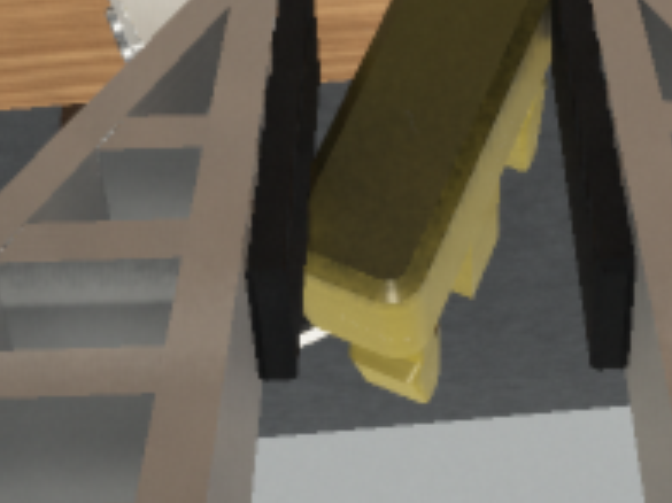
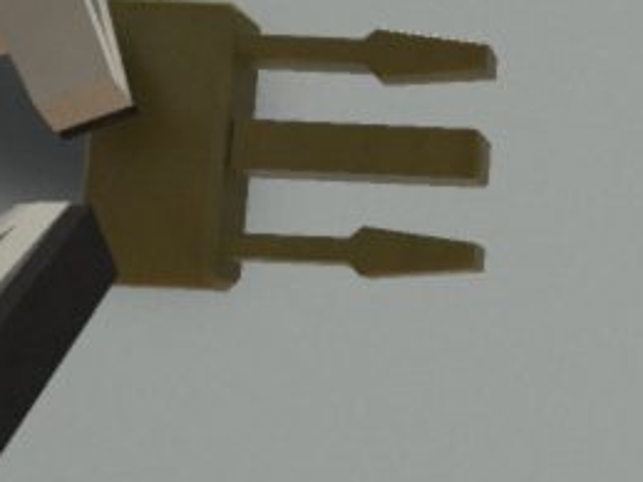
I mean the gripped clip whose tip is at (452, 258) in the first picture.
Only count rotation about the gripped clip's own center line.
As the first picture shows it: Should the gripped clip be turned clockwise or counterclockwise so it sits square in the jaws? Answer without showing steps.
counterclockwise

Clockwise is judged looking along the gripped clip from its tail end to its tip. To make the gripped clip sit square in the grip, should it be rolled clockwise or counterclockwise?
counterclockwise

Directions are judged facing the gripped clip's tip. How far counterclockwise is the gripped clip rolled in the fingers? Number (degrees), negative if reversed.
24.5

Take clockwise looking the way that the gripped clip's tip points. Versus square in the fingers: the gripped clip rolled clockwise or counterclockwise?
clockwise
